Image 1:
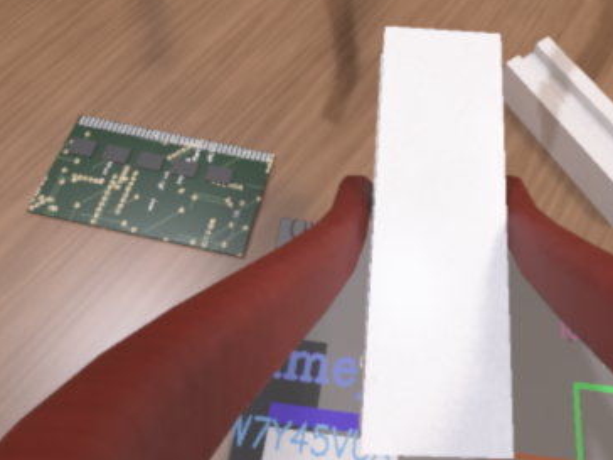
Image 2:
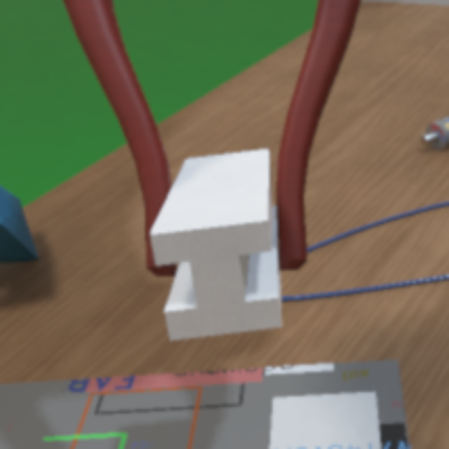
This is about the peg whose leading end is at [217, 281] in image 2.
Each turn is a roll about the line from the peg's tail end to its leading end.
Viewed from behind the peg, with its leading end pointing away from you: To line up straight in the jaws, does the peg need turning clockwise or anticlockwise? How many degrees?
anticlockwise, 5 degrees
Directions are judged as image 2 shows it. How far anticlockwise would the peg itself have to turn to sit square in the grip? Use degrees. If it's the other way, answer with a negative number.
-5
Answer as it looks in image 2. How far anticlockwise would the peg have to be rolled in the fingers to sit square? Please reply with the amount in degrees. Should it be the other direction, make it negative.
-5
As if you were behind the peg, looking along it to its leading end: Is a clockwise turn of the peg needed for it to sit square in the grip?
no
